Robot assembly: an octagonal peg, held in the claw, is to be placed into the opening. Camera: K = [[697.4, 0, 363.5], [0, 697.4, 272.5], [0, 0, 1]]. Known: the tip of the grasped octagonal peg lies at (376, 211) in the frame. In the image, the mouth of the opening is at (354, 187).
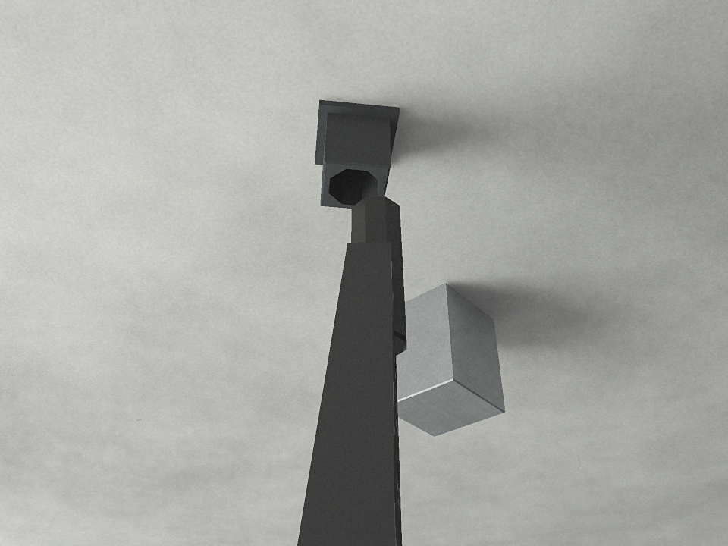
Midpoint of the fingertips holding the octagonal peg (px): (372, 274)
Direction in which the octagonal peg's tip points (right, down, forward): [0.00, -0.78, 0.63]
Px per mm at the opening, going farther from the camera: 3.2
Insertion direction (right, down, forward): [0.01, -0.79, 0.61]
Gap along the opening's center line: 7 mm
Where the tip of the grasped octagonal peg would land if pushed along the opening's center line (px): (376, 189)
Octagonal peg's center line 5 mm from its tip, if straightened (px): (376, 229)
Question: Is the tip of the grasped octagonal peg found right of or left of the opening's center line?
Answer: Right
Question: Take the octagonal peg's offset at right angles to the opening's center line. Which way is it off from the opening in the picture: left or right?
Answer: Right
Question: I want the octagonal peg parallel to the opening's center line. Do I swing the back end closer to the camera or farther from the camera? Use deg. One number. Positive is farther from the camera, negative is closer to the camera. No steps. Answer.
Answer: 1.0
